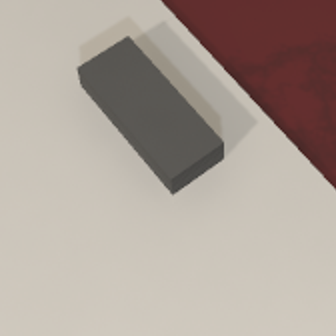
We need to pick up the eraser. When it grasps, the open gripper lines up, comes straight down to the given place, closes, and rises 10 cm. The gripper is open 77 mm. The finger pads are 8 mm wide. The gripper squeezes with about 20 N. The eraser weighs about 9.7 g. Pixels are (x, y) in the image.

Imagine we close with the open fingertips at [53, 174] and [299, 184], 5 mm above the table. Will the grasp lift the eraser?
No.
